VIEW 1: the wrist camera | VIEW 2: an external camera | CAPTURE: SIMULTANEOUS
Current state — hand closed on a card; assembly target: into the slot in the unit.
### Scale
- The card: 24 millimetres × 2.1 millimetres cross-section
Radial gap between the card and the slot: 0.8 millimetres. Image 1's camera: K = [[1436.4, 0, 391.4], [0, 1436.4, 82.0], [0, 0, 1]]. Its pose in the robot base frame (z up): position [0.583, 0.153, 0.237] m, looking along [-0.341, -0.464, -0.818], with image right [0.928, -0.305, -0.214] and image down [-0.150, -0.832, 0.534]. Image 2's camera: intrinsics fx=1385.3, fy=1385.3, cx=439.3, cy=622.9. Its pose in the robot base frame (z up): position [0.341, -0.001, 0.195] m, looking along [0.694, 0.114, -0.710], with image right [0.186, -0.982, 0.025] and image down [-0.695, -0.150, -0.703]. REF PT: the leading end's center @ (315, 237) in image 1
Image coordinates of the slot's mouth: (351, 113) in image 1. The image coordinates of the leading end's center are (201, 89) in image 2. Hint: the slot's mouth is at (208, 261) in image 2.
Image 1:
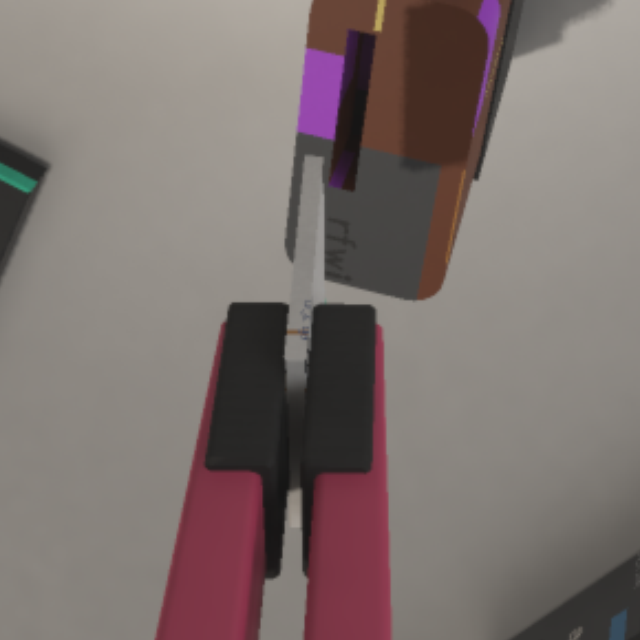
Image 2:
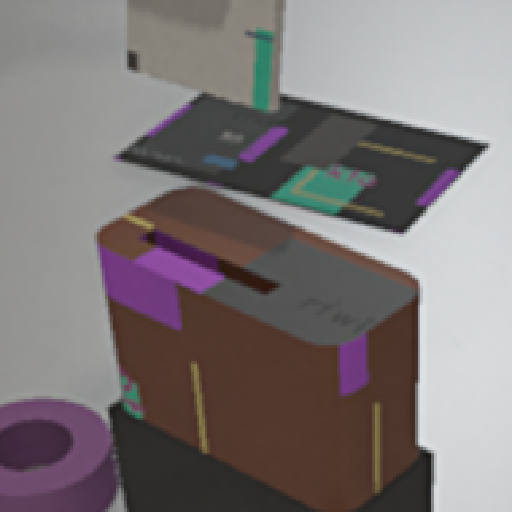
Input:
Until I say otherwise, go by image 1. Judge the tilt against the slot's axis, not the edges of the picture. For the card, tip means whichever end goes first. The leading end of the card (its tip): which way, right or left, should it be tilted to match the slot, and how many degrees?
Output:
Right, 11°
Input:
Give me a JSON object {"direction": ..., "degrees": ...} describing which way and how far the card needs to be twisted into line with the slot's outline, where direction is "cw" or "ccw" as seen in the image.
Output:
{"direction": "cw", "degrees": 6}
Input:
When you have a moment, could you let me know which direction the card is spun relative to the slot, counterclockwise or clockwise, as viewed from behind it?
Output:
Counterclockwise
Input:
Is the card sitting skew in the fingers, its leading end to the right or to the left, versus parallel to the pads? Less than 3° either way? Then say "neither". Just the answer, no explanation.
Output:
neither
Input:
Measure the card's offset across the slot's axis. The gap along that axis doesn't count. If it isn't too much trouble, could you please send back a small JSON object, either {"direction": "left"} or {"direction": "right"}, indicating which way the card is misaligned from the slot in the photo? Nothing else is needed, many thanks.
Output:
{"direction": "right"}
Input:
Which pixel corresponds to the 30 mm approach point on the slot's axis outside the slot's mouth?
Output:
(289, 258)
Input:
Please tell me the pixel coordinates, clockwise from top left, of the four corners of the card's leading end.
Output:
(304, 154), (323, 155), (325, 314), (308, 313)
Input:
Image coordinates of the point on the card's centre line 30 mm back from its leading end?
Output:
(298, 432)
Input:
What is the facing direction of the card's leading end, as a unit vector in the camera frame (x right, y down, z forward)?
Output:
[0.01, -0.56, 0.83]
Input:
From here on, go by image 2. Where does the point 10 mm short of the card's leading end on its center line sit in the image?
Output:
(203, 11)
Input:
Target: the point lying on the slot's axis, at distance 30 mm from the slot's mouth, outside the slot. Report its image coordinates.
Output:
(187, 59)
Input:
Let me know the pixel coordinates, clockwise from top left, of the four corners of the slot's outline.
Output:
(137, 238), (154, 228), (282, 284), (265, 295)
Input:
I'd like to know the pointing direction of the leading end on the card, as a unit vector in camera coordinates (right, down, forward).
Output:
[-0.13, 0.81, 0.57]
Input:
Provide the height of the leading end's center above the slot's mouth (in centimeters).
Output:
2.5 cm
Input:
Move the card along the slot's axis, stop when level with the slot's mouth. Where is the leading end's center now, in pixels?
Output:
(217, 256)
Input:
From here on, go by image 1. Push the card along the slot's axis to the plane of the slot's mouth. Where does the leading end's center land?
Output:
(365, 117)
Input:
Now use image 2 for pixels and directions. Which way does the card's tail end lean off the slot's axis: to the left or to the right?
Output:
Right
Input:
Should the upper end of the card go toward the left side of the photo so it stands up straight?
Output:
Yes
